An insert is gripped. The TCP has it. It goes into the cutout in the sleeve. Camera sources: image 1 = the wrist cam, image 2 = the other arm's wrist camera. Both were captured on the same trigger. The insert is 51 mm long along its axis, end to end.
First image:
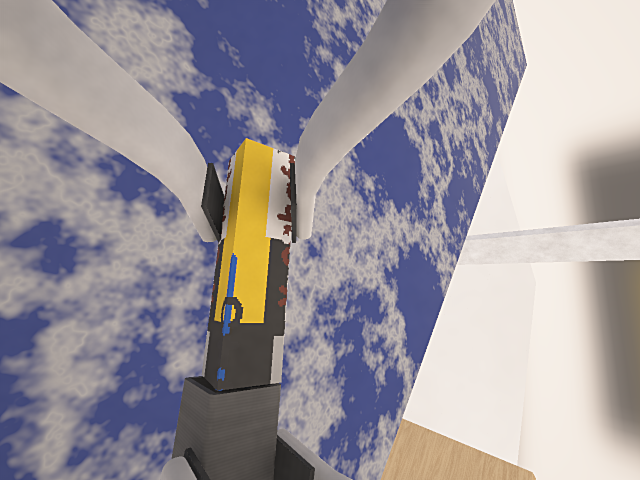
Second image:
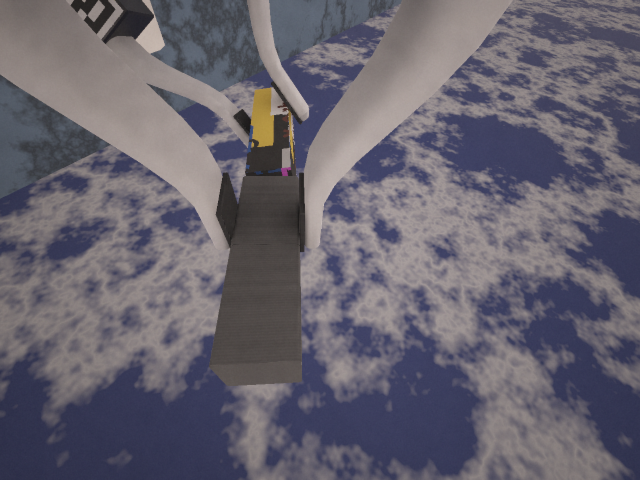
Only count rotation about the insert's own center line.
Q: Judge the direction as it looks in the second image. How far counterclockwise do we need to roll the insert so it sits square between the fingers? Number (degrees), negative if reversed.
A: 28
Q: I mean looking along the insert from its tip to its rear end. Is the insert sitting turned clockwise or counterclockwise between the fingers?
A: clockwise
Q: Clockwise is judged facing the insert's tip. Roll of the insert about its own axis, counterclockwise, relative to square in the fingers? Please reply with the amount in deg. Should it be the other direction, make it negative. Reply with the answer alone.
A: -28
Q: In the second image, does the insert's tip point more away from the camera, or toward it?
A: toward
